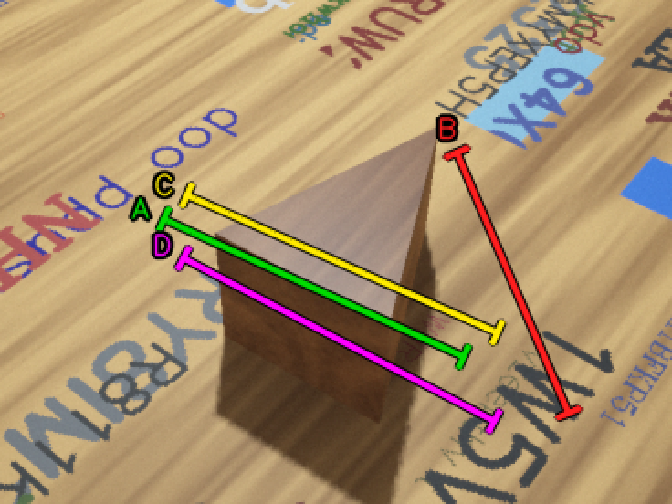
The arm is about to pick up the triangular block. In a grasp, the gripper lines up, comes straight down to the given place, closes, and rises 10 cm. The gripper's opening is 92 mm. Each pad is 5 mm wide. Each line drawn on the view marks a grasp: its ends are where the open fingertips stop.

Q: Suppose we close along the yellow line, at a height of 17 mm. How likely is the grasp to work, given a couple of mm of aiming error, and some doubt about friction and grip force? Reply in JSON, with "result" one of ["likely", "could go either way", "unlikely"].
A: {"result": "likely"}
